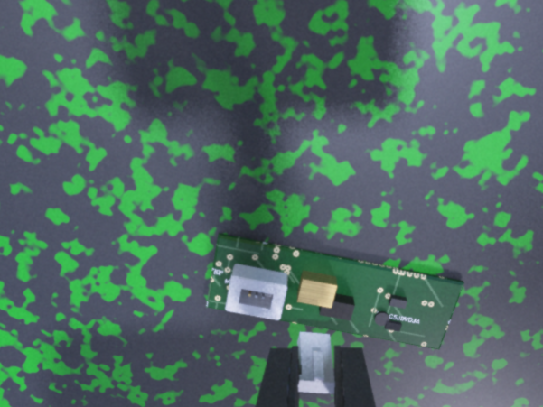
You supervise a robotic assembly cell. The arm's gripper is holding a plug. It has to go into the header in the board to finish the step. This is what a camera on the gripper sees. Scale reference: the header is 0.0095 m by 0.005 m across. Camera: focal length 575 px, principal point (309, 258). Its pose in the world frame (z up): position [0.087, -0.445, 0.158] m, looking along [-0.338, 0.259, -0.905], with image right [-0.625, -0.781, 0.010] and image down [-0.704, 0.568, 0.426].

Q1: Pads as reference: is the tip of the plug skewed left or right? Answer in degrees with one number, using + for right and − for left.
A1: -3.4
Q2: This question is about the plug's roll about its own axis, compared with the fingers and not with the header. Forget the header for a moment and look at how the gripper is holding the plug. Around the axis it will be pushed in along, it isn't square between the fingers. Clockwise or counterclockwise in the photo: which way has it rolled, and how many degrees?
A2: clockwise, 11.4 degrees
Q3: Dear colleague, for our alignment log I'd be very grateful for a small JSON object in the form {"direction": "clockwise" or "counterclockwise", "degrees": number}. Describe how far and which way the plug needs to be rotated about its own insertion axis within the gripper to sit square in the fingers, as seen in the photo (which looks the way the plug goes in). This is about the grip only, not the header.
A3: {"direction": "counterclockwise", "degrees": 11.4}
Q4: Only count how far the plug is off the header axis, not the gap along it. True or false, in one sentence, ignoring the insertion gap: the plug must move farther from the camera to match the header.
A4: False, it must not move farther from the camera.
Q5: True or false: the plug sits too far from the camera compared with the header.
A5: True
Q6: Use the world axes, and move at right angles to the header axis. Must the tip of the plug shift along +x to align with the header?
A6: yes
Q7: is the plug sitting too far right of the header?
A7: yes
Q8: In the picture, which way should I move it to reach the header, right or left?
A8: left
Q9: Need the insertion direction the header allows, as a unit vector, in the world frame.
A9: [0.00, 0.00, -1.00]
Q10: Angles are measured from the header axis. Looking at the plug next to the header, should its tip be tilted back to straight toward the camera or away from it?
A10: Its tip should be tilted back away from the camera.
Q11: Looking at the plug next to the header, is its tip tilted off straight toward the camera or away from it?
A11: Its tip is tilted off toward the camera.
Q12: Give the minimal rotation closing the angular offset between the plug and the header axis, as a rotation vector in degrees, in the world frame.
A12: [8, 14, 0]
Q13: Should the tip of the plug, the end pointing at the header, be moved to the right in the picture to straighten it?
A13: Yes
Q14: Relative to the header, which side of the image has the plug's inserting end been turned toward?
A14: Left
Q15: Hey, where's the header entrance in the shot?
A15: (255, 299)
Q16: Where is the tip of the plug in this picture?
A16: (313, 337)
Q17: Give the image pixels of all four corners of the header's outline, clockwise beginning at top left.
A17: (241, 288), (273, 294), (270, 309), (238, 303)
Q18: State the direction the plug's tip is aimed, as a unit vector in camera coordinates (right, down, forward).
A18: [-0.05, -0.65, 0.75]
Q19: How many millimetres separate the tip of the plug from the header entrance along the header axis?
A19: 2.1 mm
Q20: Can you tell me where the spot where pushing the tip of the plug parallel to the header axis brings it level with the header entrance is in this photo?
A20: (313, 333)
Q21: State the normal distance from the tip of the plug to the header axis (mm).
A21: 20.7 mm
